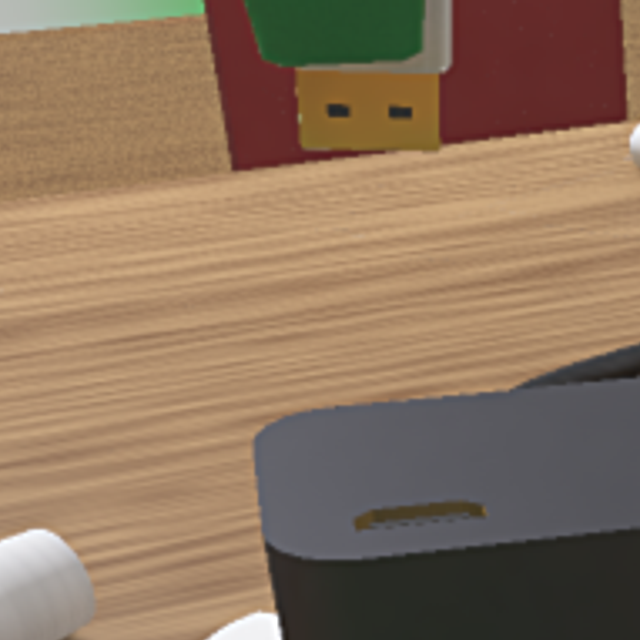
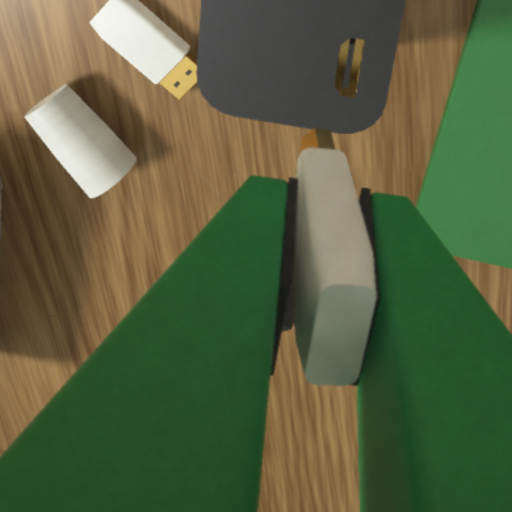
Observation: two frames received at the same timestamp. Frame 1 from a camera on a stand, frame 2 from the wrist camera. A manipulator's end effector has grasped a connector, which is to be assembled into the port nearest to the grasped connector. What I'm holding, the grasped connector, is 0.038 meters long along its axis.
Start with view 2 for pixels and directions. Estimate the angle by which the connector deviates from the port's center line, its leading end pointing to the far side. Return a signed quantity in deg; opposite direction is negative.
5
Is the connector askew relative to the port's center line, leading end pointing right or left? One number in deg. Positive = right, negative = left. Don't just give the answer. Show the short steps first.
Leading end at [310, 164]
30 mm back along its center line: [331, 287]
If it were straight, that would be at [283, 297]
The difference has a component of 46.1 px right
At about 7.93 px/mm, that's 46.1 / 7.93 = 5.8 mm
Its rear end leans asin(5.8 / 30) = 11° that way, so its leading end points left
So: -11
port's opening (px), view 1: [419, 514]
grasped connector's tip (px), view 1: [369, 141]
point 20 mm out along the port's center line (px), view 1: [397, 344]
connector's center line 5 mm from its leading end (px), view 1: [367, 95]
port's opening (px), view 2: [348, 67]
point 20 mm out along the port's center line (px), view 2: [342, 110]
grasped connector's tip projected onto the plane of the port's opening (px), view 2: [331, 64]
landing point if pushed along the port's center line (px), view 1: [416, 499]
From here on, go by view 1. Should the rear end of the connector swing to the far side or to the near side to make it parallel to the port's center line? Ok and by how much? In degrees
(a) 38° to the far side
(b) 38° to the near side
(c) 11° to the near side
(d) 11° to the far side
d
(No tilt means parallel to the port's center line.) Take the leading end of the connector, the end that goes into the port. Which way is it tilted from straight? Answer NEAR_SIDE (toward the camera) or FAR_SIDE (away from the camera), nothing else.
FAR_SIDE
